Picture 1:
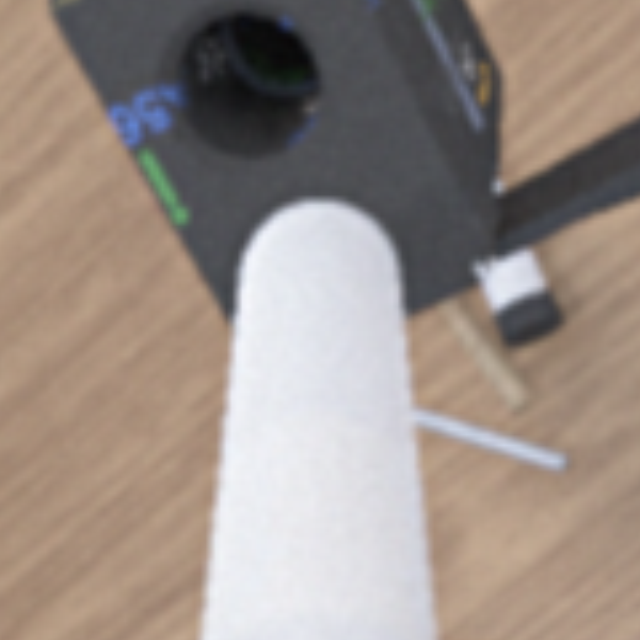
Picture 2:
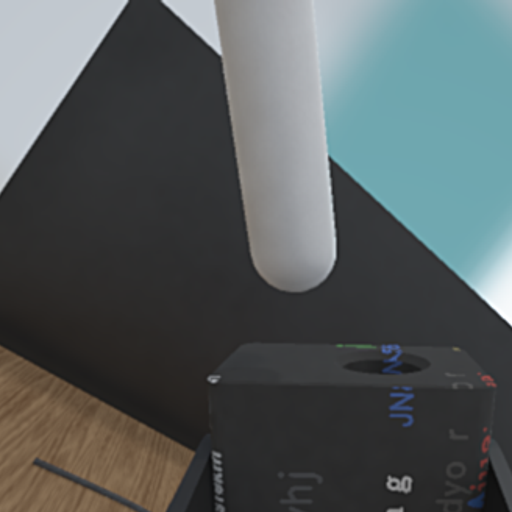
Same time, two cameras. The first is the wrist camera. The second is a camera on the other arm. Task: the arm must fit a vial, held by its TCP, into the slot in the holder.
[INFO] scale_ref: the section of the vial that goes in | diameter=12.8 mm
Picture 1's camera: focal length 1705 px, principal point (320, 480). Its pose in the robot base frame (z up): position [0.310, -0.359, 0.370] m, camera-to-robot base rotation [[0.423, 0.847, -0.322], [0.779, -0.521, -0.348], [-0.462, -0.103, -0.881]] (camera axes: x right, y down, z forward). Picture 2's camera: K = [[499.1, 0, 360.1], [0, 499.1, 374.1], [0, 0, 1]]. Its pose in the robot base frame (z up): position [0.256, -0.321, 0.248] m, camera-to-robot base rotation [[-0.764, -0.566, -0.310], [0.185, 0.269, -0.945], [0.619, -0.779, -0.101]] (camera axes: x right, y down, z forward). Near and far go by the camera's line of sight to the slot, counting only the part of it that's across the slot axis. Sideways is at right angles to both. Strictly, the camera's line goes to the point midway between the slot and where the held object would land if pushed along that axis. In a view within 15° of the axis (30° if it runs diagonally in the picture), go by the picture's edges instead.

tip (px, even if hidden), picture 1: (320, 252)
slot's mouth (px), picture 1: (245, 90)
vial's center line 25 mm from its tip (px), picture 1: (320, 381)
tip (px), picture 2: (298, 290)
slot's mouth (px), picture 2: (382, 361)
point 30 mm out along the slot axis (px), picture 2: (389, 166)
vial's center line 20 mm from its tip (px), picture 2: (281, 150)
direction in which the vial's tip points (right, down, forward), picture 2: [0.08, 0.94, 0.33]
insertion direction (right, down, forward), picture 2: [-0.03, 0.96, 0.27]
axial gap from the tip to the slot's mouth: 0.0115 m
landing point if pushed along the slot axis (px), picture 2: (299, 362)
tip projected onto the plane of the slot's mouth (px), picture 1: (334, 212)
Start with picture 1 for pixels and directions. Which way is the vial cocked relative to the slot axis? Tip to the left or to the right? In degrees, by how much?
7° left
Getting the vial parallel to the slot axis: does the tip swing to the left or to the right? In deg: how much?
7° right
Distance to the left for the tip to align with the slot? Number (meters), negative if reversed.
0.0119
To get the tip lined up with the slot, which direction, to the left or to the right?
left
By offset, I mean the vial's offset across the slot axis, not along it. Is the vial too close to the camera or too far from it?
Too far
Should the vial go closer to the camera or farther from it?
Closer
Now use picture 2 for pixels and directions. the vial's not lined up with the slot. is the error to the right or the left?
to the left
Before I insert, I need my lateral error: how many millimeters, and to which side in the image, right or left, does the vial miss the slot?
13.5 mm, left
